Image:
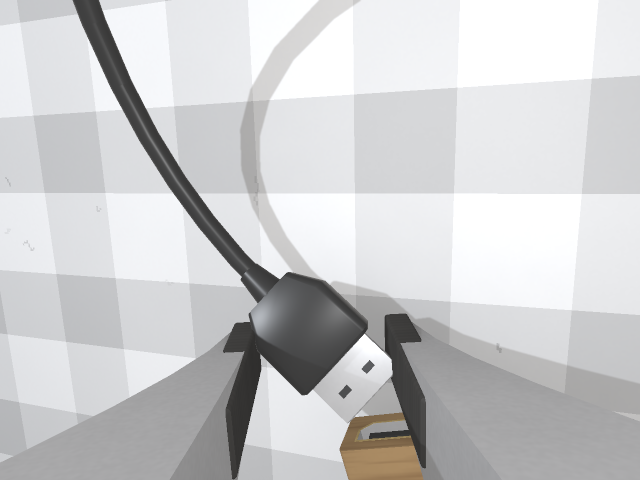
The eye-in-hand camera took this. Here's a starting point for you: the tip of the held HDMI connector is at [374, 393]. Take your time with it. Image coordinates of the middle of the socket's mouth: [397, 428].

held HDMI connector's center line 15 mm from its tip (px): [315, 336]
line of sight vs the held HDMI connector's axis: 80°
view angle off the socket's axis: 59°
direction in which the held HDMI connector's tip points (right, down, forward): [0.73, 0.67, -0.14]
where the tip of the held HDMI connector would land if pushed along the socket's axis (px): [384, 428]
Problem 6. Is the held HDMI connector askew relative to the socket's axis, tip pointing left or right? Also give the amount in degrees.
31° right
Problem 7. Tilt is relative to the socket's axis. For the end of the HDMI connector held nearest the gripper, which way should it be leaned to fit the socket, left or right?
right
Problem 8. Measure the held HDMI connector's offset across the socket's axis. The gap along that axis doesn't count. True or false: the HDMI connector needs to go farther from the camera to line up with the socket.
False
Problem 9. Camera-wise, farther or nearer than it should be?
Farther
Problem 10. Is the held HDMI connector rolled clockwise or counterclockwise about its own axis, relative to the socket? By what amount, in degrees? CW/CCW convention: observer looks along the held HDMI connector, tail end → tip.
18° counterclockwise
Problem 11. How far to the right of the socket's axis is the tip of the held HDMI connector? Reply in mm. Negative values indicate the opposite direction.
-2.3
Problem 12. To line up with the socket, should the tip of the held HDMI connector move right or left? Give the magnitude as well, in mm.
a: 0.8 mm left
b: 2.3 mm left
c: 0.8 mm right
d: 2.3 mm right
d
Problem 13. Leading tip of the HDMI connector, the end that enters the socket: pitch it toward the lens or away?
Away
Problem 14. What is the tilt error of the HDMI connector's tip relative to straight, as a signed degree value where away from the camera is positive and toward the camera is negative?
-14°
